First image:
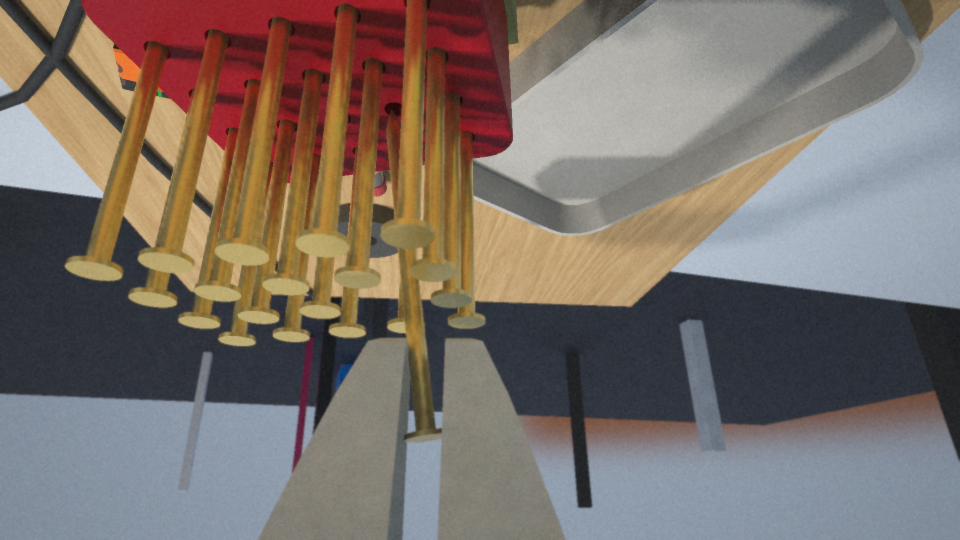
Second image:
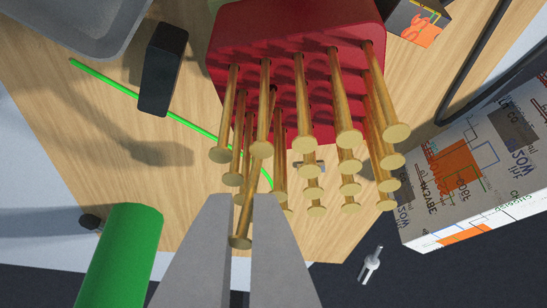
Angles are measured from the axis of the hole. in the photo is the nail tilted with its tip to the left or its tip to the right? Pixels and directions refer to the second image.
right
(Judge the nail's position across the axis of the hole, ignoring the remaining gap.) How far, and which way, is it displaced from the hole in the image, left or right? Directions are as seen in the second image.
0.8 mm right
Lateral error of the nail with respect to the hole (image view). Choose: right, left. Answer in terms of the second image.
Right
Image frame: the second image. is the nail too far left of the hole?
no
